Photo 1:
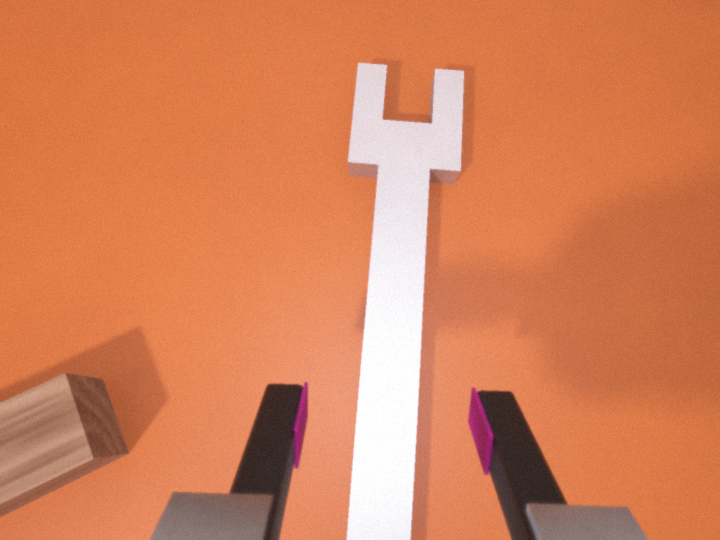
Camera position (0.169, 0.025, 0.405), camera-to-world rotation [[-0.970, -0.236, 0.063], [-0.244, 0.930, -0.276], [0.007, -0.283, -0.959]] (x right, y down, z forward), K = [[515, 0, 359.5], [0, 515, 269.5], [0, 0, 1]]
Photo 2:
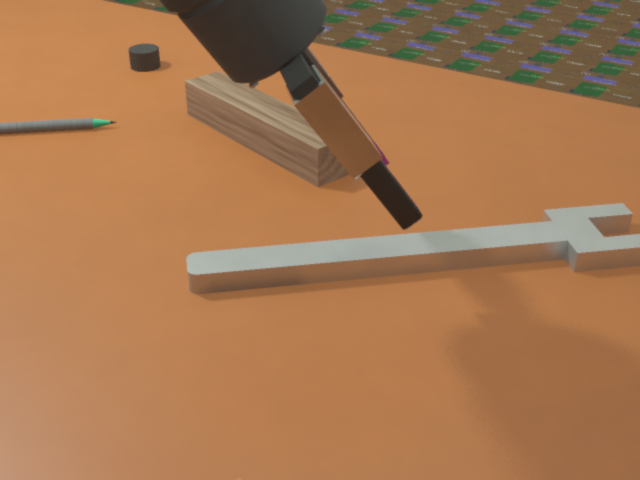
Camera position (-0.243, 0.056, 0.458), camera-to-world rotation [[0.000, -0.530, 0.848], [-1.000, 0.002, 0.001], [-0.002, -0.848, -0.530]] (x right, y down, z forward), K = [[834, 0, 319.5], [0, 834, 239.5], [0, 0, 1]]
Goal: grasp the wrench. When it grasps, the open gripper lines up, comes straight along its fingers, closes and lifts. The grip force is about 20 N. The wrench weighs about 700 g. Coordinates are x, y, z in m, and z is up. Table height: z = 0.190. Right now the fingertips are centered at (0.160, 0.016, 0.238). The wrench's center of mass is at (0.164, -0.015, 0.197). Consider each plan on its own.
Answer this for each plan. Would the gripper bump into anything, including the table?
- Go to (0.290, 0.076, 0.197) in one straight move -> Yes
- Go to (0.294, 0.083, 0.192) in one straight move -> Yes
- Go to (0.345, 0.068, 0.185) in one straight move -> Yes
